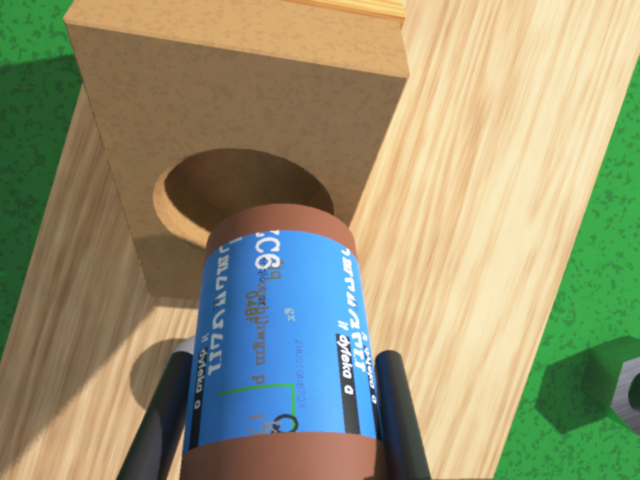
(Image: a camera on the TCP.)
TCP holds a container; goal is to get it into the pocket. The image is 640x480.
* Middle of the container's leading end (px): [281, 247]
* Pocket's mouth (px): [245, 214]
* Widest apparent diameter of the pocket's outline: 168 px
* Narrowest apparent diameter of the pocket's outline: 102 px
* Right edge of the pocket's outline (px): [326, 222]
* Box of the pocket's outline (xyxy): [160, 154, 327, 258]
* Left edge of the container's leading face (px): [213, 245]
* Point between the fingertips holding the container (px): [286, 364]
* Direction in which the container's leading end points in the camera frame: [-0.07, -0.80, 0.60]
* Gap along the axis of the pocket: 7 mm
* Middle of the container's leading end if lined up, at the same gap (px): [243, 233]
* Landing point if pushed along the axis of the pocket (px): [283, 229]
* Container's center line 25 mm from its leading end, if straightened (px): [277, 322]
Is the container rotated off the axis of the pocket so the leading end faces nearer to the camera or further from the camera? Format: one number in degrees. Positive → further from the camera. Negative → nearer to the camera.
+2
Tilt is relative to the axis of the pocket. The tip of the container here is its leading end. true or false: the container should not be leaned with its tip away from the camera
true
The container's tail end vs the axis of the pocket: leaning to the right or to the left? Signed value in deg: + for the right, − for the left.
+3
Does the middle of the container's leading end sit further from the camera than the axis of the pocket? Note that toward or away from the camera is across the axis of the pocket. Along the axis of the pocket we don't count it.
Yes
